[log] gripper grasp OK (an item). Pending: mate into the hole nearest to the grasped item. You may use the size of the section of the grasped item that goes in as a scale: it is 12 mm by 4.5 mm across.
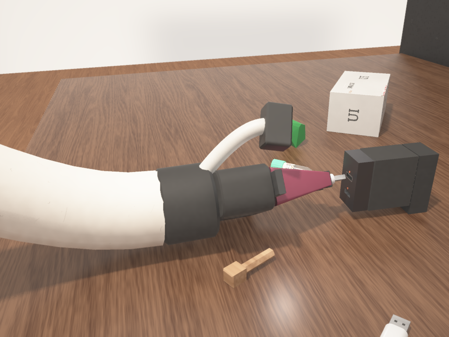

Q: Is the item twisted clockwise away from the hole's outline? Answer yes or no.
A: No
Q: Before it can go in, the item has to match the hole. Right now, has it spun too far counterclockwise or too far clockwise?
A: counterclockwise
